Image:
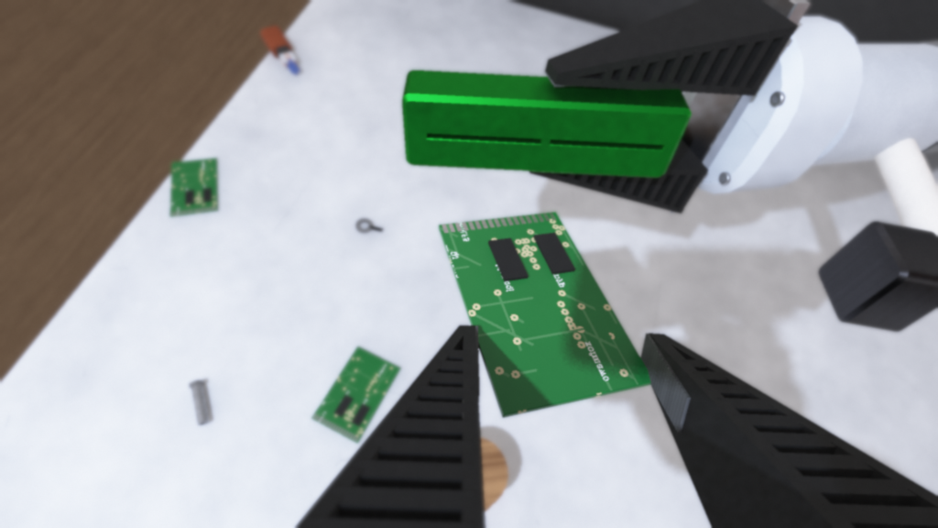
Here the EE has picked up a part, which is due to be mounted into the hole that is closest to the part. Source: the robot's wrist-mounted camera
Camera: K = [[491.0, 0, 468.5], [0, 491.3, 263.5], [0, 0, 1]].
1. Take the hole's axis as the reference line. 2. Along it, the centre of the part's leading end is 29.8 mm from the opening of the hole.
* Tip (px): x=498, y=219
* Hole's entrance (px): x=484, y=139
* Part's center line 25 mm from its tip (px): x=527, y=281
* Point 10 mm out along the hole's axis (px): x=484, y=158
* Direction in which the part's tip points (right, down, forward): [-0.27, -0.73, 0.63]
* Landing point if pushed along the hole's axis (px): x=497, y=156
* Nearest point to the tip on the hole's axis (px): x=484, y=201
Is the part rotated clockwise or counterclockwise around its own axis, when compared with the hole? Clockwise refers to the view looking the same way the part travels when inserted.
Clockwise
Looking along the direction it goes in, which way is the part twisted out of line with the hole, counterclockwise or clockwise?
It's twisted 4° clockwise out of line.
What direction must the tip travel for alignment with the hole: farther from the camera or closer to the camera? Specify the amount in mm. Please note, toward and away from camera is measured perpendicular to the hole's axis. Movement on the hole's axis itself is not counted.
7.4 mm closer
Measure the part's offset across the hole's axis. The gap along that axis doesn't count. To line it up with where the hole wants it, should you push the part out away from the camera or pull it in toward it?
Pull in
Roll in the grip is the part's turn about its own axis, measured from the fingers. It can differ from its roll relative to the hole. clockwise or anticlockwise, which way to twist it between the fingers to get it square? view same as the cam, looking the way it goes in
anticlockwise
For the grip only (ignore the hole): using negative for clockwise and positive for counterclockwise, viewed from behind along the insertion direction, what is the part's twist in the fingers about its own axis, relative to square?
-4°
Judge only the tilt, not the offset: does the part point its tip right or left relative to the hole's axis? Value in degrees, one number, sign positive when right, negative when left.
-17
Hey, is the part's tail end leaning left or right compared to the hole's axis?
Right
